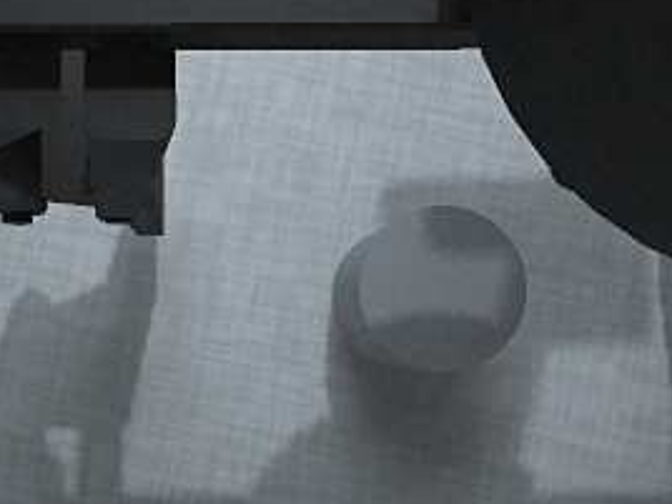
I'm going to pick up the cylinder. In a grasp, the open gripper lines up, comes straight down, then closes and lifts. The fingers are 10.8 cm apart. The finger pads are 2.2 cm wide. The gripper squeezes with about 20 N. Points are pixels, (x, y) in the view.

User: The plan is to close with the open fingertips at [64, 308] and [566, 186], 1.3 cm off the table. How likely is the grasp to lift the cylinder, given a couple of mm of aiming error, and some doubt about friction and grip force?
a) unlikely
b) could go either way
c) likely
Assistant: b
